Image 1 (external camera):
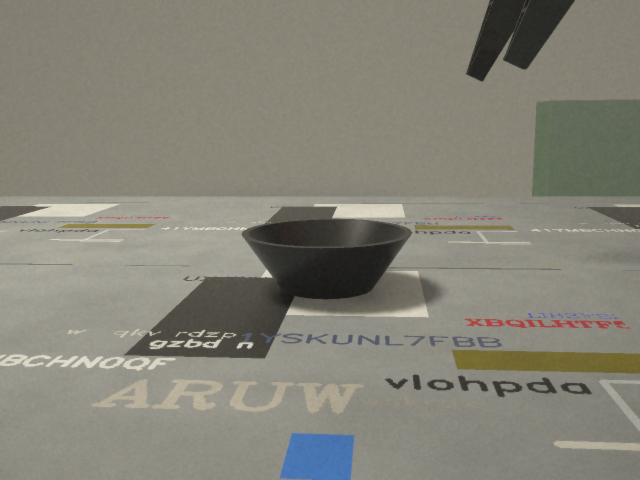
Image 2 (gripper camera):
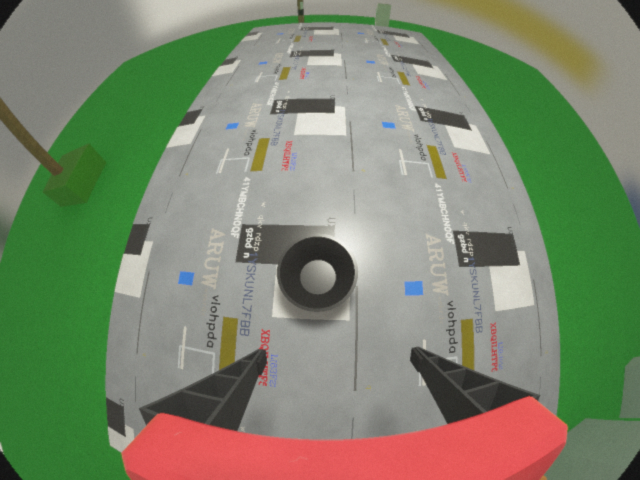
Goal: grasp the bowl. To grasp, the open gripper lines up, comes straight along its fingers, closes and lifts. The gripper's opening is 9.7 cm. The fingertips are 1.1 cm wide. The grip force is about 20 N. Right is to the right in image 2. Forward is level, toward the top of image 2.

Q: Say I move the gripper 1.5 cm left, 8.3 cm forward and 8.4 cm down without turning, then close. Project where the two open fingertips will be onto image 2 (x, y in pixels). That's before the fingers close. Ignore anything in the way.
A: (274, 272) and (364, 273)

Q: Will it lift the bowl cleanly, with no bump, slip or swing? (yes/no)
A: yes

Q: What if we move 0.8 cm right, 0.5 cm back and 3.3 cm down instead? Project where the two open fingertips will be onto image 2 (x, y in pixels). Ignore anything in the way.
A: (286, 360) and (406, 357)

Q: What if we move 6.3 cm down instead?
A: (282, 351) and (387, 350)
